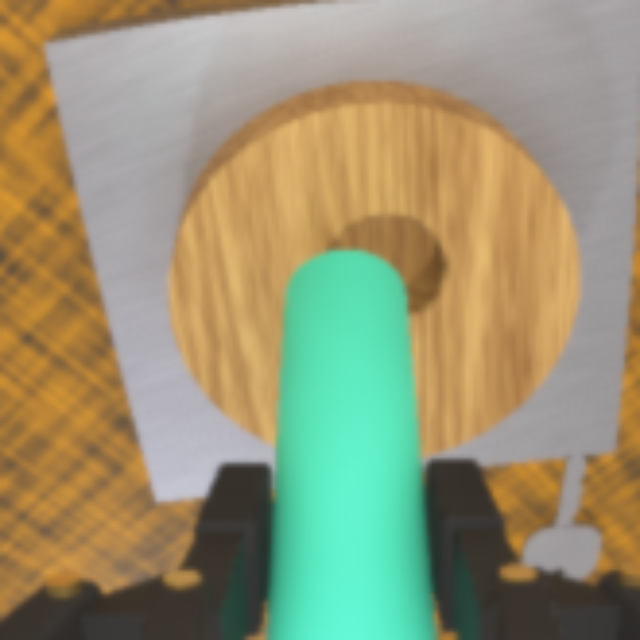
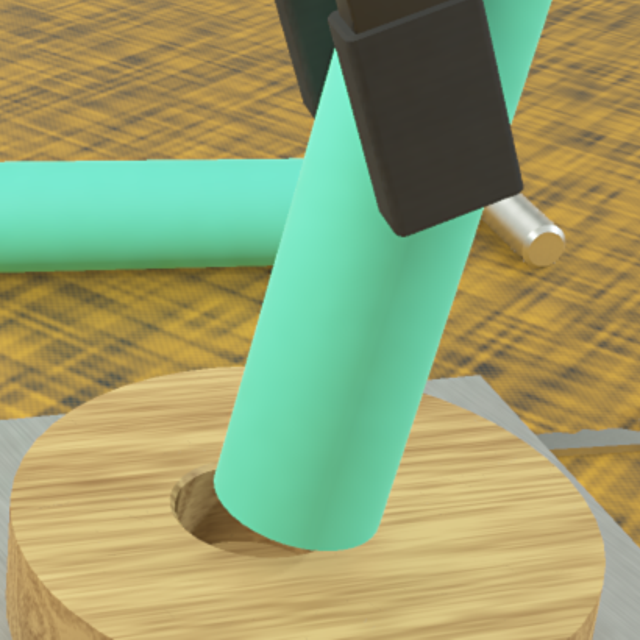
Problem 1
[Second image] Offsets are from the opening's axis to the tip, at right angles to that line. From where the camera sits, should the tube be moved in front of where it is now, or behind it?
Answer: behind
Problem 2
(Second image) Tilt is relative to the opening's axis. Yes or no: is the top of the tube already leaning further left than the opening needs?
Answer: no
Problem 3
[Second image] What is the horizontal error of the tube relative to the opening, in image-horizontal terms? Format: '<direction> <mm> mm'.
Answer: right 6.0 mm
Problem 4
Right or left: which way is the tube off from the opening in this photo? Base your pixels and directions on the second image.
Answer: It's off to the right.
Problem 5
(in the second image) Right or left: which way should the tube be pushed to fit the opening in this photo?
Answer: It should be pushed to the left.
